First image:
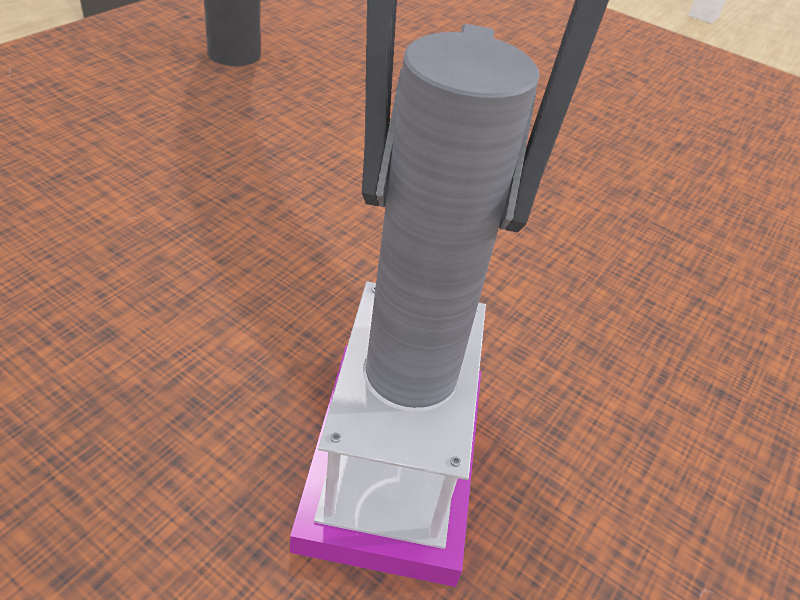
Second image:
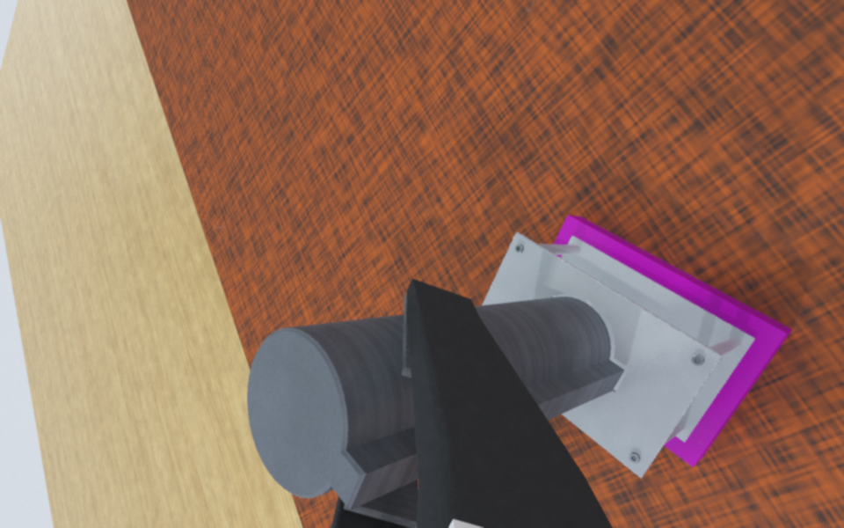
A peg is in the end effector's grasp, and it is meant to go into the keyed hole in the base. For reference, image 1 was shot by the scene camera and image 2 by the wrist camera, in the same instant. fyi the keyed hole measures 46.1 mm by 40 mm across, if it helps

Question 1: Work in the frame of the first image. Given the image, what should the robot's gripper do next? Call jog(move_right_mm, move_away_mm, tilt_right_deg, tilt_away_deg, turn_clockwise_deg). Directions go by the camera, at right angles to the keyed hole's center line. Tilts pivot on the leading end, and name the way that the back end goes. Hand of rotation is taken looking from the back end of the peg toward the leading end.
jog(-0.3, 0.0, 0, 0, 0)
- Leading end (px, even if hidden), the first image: (411, 371)
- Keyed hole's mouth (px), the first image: (411, 372)
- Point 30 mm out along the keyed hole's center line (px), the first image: (420, 322)
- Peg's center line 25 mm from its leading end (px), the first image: (419, 330)
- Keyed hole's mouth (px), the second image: (567, 342)
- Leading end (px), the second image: (566, 342)
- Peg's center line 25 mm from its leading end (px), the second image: (535, 350)
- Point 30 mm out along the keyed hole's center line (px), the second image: (530, 351)
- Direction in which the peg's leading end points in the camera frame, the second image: [0.66, -0.01, 0.75]
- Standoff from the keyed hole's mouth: 0.8 mm
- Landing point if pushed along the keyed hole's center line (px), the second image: (567, 342)
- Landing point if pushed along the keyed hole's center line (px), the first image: (411, 372)
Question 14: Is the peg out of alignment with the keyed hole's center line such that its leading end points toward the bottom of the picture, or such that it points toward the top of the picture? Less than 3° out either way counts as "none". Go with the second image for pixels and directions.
none
